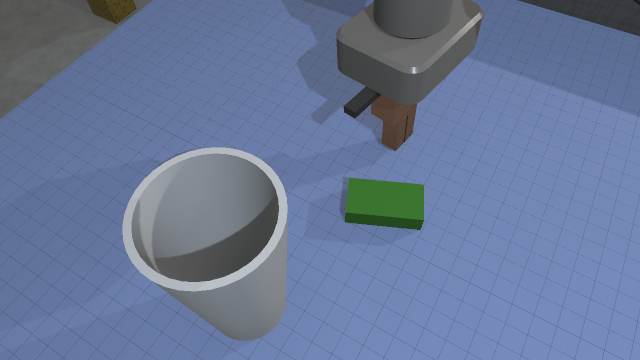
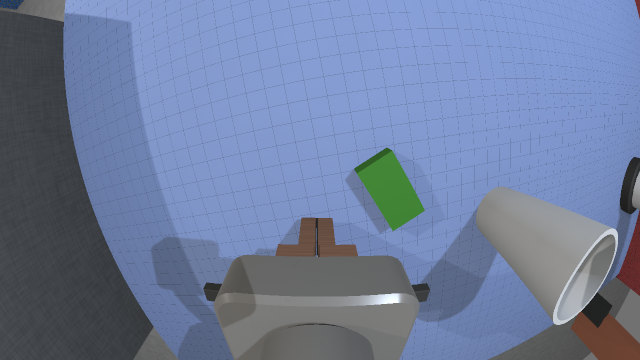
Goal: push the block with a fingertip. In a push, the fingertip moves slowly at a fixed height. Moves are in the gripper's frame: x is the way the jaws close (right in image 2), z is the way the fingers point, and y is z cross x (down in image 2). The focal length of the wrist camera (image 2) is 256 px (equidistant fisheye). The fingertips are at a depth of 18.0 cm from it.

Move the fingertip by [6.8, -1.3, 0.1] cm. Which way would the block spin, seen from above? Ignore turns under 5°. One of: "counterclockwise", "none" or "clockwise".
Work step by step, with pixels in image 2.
The push goes from [316, 225] to [410, 208].
In image 2, it goes mostly right.
The center of mass is at [390, 189].
The push's line passes below the center of mass.
Pushing right, below the center of mass, turns it counterclockwise.
Answer: counterclockwise

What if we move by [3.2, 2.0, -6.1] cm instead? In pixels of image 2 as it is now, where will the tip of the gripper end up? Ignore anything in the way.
[373, 306]

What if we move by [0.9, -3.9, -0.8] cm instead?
[331, 177]
